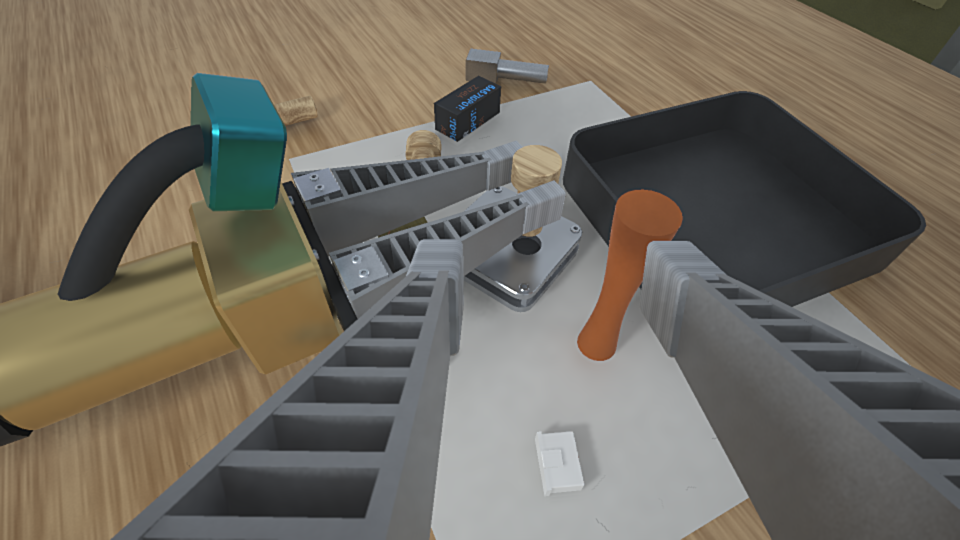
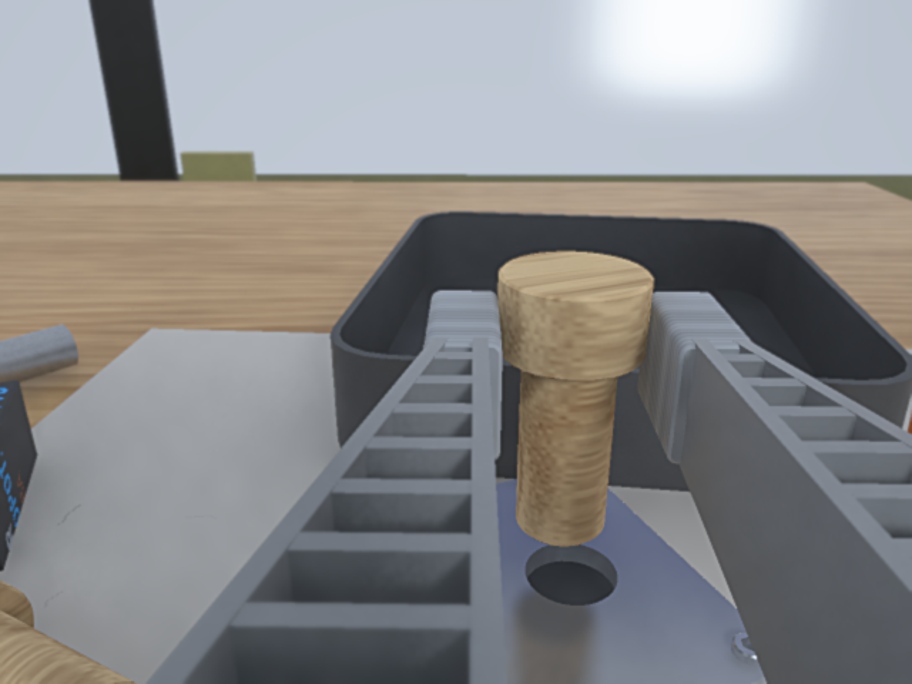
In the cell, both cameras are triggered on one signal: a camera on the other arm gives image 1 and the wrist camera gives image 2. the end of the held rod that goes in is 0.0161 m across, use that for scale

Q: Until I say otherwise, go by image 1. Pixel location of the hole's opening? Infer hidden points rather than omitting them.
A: (526, 243)
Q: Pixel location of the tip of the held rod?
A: (528, 227)
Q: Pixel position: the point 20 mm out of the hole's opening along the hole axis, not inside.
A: (530, 219)
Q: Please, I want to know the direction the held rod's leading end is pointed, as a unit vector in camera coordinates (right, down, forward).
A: [-0.02, 0.63, 0.78]
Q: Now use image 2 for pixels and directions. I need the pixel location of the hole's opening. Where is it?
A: (571, 572)
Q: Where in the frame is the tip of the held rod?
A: (559, 520)
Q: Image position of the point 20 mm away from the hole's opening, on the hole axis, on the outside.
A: (577, 482)
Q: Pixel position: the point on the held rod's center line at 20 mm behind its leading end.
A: (565, 425)
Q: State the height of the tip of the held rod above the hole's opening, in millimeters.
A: 10.8
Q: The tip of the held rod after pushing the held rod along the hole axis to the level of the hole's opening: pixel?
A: (556, 567)
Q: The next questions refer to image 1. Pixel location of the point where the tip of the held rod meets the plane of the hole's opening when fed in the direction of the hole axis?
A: (526, 239)
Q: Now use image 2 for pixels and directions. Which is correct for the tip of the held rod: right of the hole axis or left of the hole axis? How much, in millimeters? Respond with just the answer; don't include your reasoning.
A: 2.7 mm left
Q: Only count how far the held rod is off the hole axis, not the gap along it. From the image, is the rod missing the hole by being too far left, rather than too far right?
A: Yes
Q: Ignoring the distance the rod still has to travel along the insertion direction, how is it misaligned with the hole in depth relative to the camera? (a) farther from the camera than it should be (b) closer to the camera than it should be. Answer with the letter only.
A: a
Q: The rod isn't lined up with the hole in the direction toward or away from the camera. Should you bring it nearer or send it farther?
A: Nearer
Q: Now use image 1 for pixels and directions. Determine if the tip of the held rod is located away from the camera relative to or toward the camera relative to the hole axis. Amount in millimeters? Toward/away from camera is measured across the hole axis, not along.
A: 2.8 mm away
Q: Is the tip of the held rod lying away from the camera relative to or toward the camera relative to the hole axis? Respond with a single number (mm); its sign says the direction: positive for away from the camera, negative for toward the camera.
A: 2.8
